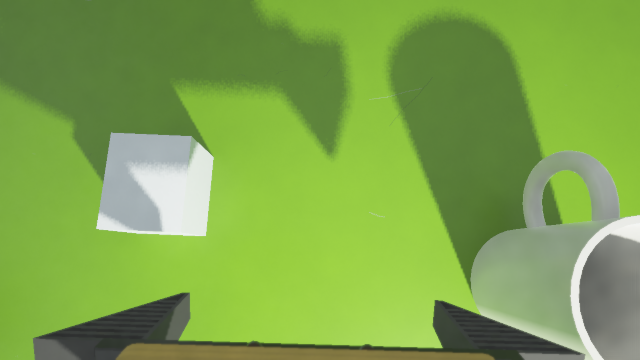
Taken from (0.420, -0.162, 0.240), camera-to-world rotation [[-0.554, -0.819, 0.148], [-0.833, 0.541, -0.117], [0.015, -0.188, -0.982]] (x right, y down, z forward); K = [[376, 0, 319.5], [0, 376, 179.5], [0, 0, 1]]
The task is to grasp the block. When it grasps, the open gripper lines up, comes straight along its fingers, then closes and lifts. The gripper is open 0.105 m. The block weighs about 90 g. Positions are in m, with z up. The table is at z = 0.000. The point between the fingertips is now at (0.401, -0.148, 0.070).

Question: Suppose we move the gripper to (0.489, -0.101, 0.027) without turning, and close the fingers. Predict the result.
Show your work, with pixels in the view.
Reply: Open fingertips: (63, 207) and (249, 213)
Their height above the table: 0.027 m
Way in: clear.
The fingers overlap it by 0.022 m from their tips.
Width at the pads: 0.042 m
Once gripped, the pads press on it head-on.
Weight: about 90 g
Center of mass: (162, 188)
The pads can hold that.
Answer: It's held firmly, and lifts cleanly.
